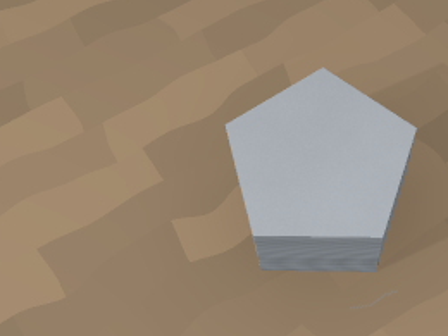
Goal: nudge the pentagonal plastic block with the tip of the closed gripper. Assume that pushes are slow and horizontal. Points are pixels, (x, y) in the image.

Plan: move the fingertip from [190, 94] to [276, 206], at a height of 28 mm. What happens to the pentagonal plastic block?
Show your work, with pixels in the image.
In the image, it goes mostly down.
The center of mass is at [320, 177]. Projected to the push's height, it's at [320, 163].
The push's line passes left of the center of mass.
Pushing down, left of the center of mass, turns it counterclockwise.
Answer: It slides, and turns counterclockwise by about 40° (seen from above).
